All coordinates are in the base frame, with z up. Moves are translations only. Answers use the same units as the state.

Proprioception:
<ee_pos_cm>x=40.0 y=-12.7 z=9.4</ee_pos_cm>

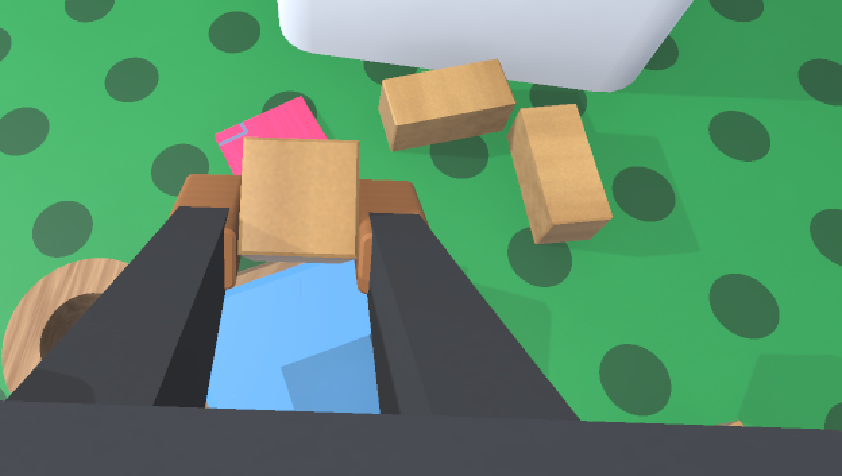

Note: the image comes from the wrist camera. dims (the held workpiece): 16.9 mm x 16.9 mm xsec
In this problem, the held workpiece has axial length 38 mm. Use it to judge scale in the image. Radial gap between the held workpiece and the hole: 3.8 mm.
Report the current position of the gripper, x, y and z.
x=40.0 y=-12.7 z=9.4
